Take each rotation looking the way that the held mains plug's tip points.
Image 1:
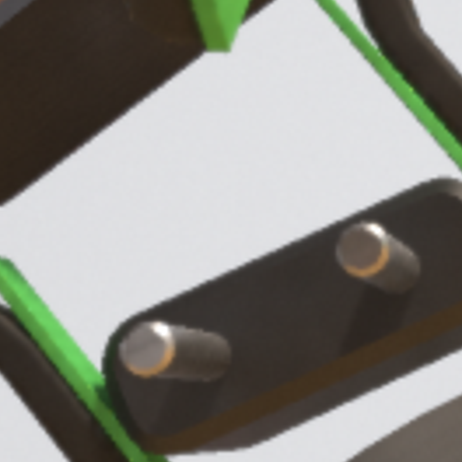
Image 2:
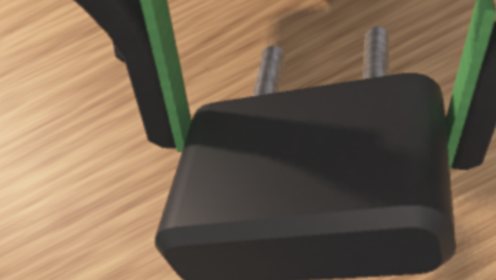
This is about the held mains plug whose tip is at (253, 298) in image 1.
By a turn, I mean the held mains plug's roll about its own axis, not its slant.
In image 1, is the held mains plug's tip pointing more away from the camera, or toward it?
toward
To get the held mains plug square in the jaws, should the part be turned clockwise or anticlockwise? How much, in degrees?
clockwise, 16°
